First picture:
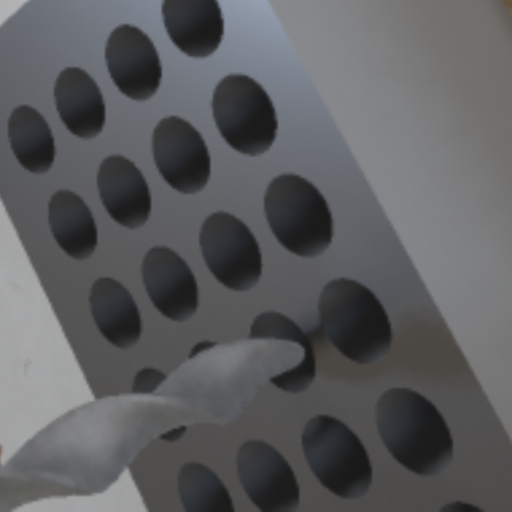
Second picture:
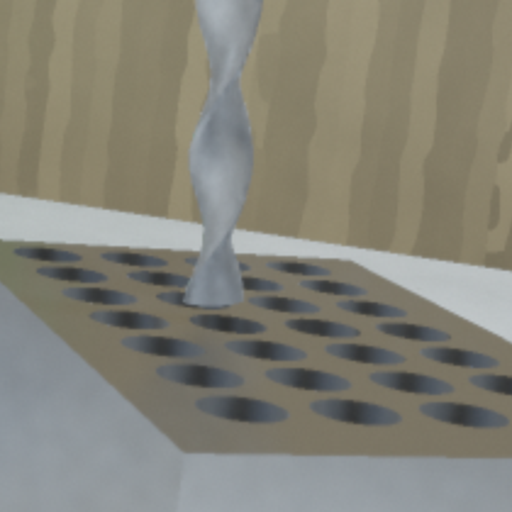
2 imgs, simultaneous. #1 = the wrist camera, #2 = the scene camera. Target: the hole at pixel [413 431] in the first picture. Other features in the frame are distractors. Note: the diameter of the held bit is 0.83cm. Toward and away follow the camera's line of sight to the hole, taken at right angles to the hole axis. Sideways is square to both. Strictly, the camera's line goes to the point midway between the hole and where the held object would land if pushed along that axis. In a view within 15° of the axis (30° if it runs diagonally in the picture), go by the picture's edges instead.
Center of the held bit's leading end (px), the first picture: (278, 356)
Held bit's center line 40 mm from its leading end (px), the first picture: (29, 478)
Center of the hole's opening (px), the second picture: (99, 295)
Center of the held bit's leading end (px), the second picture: (213, 300)
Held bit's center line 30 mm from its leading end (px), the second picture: (225, 76)
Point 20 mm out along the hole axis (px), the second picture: (115, 150)
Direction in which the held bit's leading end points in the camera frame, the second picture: [-0.04, 0.90, 0.43]
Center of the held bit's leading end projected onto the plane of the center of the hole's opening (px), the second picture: (210, 323)
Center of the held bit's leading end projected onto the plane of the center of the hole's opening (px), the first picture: (293, 344)
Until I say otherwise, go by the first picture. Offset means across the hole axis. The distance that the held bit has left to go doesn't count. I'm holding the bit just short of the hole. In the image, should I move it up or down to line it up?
down
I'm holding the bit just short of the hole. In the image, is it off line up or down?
up
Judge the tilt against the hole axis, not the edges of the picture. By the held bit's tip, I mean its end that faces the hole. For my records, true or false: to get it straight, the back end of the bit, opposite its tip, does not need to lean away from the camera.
False
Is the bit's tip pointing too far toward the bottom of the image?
Yes
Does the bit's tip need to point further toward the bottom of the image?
No
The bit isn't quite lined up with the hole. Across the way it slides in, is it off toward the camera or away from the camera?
away
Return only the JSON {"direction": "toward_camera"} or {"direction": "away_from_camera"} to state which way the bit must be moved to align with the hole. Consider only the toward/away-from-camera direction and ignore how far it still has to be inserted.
{"direction": "toward_camera"}
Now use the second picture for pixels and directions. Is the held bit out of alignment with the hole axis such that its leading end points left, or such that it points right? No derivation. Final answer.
Right
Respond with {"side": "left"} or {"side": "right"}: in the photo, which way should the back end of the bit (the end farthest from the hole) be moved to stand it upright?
{"side": "right"}
